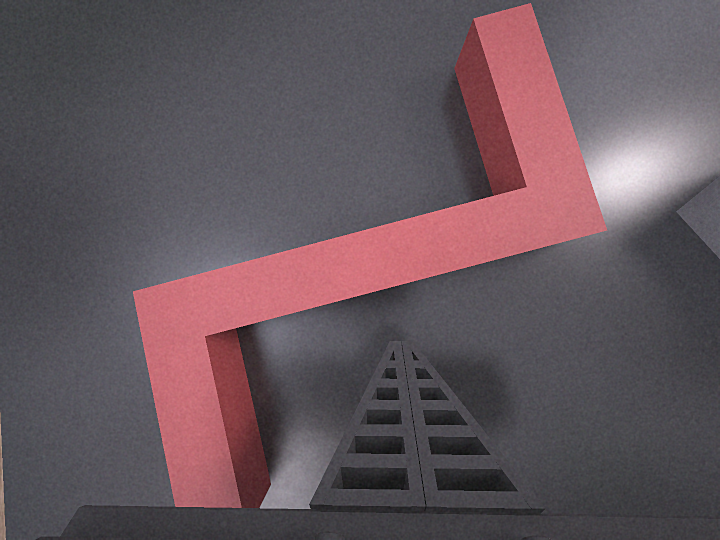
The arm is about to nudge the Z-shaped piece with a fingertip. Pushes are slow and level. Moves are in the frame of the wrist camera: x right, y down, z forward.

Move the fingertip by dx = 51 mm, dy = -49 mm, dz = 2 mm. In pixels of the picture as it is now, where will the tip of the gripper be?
(549, 207)

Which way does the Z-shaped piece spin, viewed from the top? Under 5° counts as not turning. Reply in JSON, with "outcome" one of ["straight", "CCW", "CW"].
{"outcome": "CCW"}

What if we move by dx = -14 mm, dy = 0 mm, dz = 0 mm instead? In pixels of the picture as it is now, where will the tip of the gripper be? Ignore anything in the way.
(358, 355)
